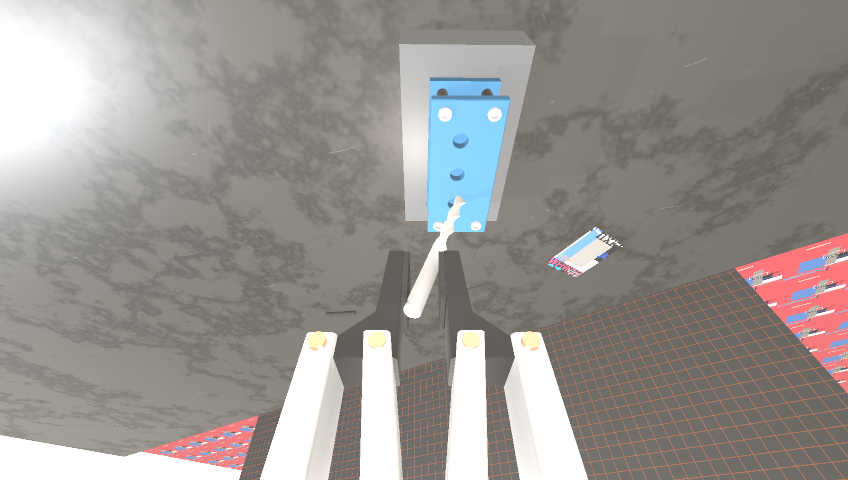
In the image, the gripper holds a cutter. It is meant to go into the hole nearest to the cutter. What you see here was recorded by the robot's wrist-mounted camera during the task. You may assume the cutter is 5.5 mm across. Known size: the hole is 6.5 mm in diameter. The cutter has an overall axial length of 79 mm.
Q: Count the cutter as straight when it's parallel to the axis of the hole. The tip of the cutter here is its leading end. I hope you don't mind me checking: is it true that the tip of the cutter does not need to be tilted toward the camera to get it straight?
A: No
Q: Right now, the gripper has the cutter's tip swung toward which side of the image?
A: Right
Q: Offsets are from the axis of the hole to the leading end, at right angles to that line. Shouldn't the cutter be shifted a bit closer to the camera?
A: No
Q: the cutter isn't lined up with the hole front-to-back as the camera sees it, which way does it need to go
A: back, away from the camera
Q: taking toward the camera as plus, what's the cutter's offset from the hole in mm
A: +3.0 mm
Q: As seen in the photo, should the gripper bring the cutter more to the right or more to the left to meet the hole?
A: It should bring it more to the left.
